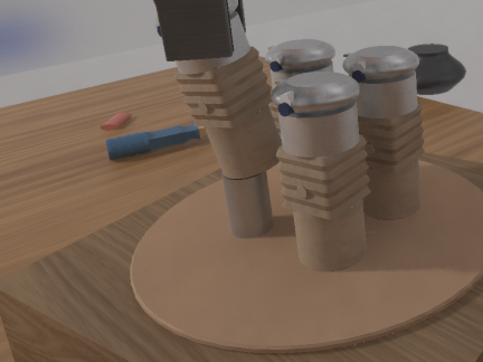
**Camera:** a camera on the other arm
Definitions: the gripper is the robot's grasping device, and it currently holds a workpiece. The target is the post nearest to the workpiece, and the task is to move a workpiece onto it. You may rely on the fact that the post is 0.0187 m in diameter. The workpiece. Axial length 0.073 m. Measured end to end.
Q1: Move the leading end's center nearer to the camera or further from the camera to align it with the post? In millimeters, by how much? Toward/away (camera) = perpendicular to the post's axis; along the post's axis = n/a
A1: 1.0 mm nearer
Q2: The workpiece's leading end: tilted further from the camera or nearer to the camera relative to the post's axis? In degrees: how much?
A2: 2° further
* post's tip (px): (243, 170)
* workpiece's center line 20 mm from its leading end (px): (238, 121)
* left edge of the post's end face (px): (221, 174)
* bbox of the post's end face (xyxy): [221, 161, 265, 180]
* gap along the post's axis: 2.8 mm
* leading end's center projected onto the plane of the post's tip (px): (255, 167)
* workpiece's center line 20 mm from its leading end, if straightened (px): (248, 118)
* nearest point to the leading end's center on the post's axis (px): (242, 164)
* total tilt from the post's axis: 11°
